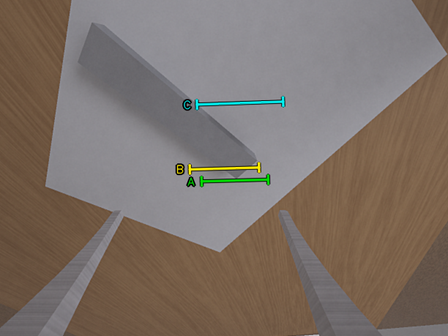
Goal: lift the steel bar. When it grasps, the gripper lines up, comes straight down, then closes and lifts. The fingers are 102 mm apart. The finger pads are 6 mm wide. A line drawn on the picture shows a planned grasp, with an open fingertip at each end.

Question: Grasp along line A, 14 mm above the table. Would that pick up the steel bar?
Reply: No.
